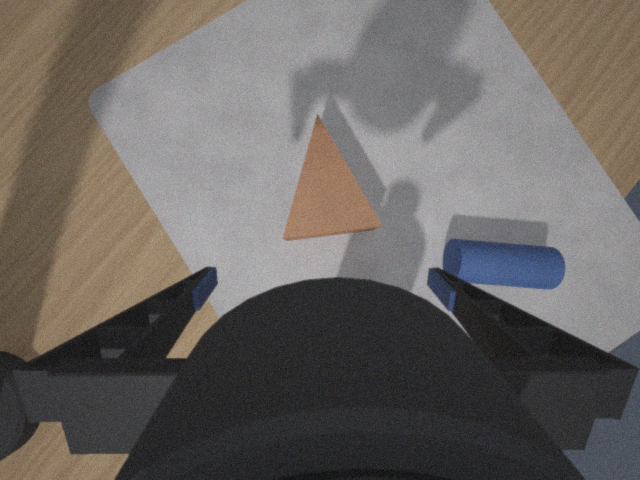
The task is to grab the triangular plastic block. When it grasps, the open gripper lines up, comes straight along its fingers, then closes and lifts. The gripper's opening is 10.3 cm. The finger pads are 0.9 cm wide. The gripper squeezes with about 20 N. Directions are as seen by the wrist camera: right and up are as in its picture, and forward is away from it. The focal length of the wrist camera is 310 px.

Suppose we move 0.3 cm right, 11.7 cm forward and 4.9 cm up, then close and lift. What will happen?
It's held firmly, and lifts cleanly.

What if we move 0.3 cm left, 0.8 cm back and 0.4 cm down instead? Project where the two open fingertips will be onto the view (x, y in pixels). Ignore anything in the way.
(205, 286) and (426, 286)

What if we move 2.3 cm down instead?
(217, 323) and (427, 323)

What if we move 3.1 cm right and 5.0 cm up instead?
(282, 172) and (490, 174)

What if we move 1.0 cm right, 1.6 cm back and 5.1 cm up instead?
(227, 161) and (460, 164)

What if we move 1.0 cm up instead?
(217, 255) and (427, 256)

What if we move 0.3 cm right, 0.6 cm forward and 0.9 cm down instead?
(227, 292) and (429, 292)

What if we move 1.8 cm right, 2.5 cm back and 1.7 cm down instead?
(242, 324) and (492, 324)

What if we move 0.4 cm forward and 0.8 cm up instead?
(220, 258) and (424, 259)
